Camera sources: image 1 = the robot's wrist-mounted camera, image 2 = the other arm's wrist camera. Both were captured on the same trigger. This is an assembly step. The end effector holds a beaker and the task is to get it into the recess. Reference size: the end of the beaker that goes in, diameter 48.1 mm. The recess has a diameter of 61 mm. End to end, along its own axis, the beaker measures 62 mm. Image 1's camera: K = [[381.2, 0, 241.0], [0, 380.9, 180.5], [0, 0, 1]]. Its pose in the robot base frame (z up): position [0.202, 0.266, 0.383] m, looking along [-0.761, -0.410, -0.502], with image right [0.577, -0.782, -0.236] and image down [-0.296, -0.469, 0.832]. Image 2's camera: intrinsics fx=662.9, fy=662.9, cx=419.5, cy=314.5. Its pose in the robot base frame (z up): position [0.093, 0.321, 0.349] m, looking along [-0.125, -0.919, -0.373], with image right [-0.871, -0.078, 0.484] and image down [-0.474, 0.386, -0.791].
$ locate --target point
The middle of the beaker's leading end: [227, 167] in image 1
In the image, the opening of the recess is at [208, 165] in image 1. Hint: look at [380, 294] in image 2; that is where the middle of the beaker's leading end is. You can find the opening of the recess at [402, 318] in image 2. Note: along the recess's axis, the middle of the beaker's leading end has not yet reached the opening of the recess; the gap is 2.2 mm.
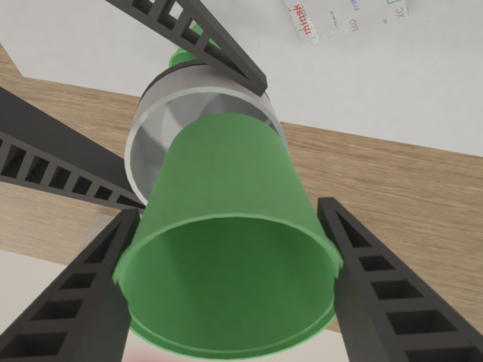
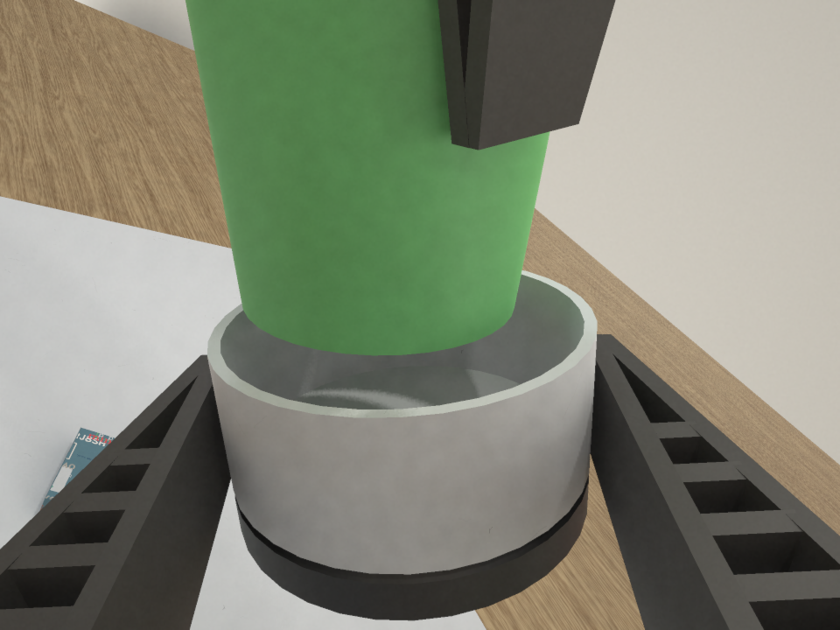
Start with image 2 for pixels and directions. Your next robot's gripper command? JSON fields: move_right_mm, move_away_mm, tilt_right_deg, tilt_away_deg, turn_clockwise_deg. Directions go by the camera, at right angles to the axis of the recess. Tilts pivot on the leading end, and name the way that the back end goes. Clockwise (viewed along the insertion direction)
{"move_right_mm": 3.6, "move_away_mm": -6.5, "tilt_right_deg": -5, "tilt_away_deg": 1, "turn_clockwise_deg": 0}
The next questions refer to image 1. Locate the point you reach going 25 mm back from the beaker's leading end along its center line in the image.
[228, 209]
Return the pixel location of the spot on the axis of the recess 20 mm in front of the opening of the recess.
[210, 194]
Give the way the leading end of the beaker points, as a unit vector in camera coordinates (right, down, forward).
[-0.05, -0.60, 0.80]
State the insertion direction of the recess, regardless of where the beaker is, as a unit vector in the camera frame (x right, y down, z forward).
[-0.11, -0.55, 0.83]
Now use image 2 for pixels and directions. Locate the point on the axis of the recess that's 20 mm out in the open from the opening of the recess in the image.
[394, 203]
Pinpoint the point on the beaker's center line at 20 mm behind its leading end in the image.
[381, 184]
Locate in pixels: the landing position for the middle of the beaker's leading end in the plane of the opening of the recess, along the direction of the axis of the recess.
[380, 306]
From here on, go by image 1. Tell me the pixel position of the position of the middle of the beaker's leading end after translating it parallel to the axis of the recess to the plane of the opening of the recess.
[227, 164]
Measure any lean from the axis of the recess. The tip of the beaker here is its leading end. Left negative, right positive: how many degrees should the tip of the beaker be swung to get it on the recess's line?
-4°
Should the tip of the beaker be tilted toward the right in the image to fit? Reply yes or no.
no
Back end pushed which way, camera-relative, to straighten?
Toward the camera.
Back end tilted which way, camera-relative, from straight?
Away from the camera.
